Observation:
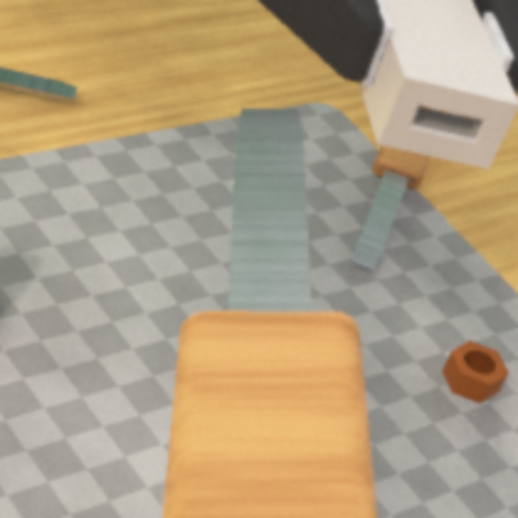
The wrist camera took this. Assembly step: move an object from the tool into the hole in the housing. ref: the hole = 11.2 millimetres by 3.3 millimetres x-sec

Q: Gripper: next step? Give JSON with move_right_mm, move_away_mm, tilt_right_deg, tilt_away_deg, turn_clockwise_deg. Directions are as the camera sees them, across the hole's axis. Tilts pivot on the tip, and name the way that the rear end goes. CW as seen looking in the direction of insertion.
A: {"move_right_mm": 26.1, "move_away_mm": 13.5, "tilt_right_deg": 4, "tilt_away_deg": 9, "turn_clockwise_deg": 17}
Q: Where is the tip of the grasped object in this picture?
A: (269, 111)
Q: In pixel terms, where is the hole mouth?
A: (448, 124)
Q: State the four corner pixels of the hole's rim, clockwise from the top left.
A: (420, 108), (483, 123), (475, 140), (412, 126)
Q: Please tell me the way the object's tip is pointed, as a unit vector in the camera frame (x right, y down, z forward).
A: [-0.01, -0.66, 0.75]
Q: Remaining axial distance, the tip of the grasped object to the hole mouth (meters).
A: 0.0007 m
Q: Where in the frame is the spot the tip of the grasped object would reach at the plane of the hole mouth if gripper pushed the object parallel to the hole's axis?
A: (269, 108)
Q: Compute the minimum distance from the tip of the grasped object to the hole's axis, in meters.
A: 0.0294 m
